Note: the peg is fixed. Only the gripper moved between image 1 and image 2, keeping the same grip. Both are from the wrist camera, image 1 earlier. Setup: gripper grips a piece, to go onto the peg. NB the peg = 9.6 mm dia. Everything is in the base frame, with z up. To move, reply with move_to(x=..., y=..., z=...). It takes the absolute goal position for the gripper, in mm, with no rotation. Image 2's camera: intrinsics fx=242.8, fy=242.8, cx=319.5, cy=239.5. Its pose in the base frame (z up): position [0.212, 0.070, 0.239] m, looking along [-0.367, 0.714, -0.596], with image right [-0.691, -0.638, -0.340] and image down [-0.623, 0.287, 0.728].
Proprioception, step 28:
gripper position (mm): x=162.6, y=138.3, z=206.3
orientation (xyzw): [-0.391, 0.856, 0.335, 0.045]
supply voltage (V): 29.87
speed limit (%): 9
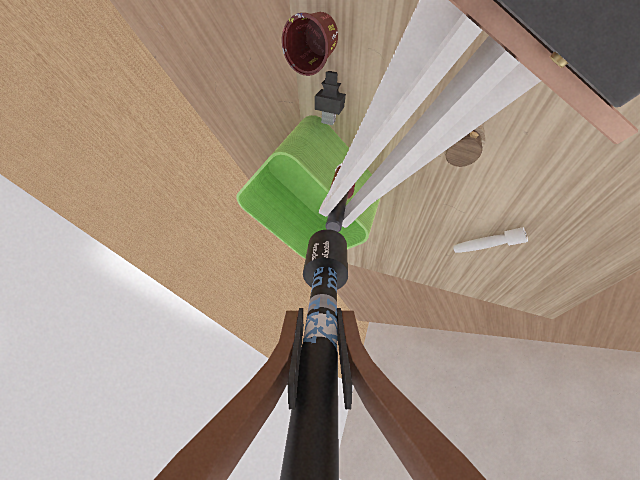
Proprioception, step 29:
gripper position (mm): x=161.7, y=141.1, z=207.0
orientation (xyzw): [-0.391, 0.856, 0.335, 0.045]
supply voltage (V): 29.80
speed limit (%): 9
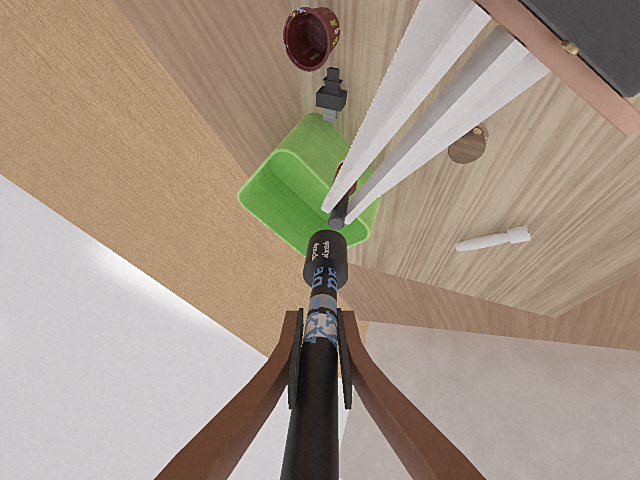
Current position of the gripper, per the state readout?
x=161.7, y=141.1, z=207.0
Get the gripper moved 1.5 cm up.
move_to(x=161.7, y=141.1, z=222.0)
